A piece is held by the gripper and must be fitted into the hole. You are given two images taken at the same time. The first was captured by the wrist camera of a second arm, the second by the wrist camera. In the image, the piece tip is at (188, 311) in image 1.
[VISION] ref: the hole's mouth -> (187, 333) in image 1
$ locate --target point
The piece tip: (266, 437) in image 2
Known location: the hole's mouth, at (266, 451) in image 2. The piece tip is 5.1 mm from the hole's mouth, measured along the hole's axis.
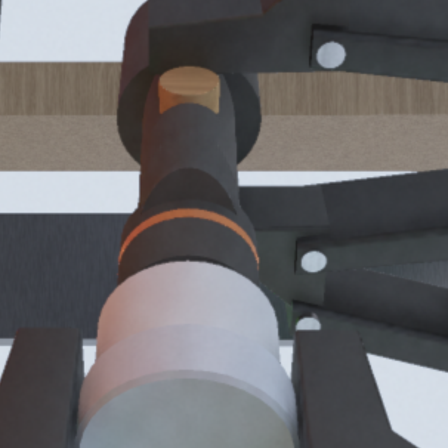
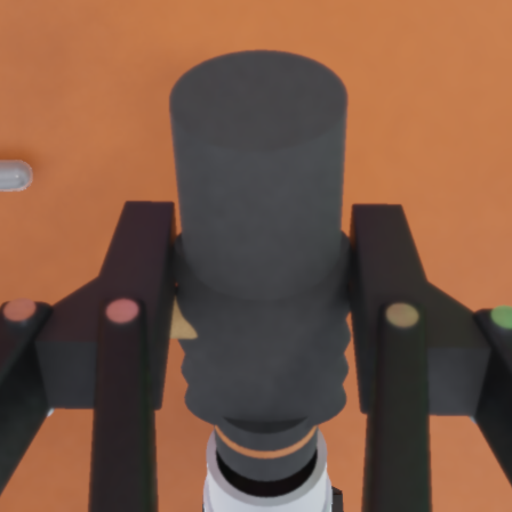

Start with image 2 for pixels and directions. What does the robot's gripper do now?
It's lined up and straight, so guide it straight in.
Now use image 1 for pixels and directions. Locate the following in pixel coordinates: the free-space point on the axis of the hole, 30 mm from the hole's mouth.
(188, 214)
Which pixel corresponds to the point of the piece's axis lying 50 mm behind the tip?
(188, 136)
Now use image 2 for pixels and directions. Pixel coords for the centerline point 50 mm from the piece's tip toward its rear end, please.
(262, 266)
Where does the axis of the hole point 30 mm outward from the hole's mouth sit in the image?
(264, 360)
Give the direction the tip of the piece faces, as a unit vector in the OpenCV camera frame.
[0.03, 0.77, 0.64]
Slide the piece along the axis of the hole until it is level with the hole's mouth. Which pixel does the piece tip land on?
(266, 452)
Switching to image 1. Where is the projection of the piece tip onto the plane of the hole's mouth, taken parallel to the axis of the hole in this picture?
(187, 333)
